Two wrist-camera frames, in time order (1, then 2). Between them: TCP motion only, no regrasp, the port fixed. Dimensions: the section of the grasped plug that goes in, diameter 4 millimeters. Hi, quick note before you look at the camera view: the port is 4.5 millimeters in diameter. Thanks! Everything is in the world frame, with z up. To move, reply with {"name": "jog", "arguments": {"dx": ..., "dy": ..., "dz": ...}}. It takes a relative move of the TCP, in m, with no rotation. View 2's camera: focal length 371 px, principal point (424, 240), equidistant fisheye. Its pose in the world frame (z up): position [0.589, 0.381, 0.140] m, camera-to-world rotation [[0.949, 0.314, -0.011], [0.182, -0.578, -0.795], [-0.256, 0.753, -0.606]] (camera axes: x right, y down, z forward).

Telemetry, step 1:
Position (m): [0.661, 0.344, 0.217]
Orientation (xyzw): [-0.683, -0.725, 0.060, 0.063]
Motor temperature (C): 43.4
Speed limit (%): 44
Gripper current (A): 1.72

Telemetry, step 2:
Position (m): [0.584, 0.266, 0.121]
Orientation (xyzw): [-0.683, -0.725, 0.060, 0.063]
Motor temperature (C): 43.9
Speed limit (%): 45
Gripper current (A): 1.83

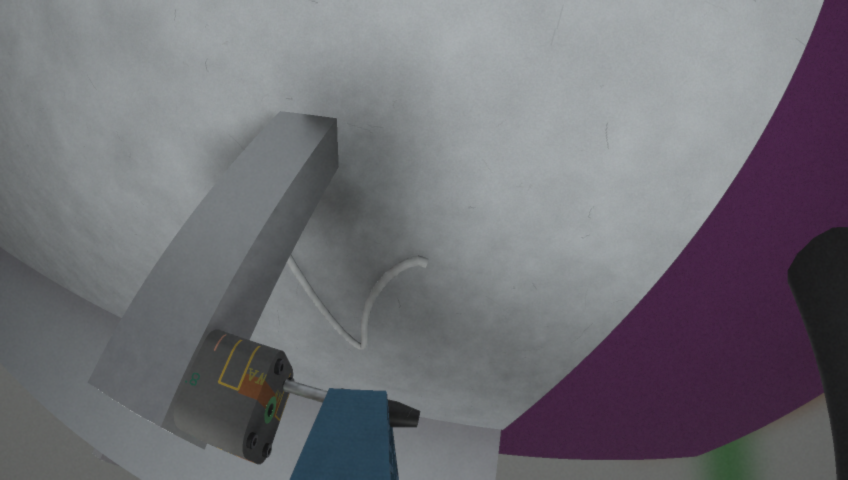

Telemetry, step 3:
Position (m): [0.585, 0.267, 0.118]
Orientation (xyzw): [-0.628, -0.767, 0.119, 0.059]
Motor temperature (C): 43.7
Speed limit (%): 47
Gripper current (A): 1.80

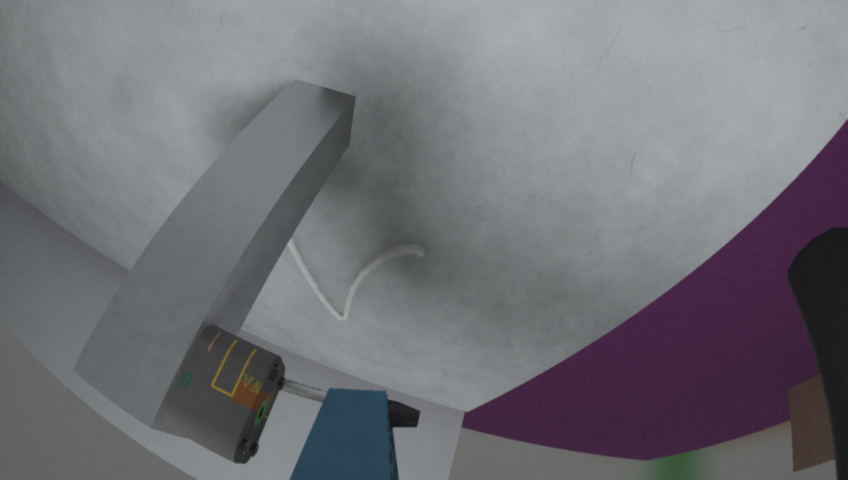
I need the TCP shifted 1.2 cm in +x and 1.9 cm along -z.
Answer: {"name": "jog", "arguments": {"dx": 0.012, "dy": 0.000, "dz": -0.019}}
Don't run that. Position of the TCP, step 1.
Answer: [0.661, 0.344, 0.217]
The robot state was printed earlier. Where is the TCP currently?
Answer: [0.585, 0.267, 0.118]
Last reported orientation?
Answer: [-0.628, -0.767, 0.119, 0.059]
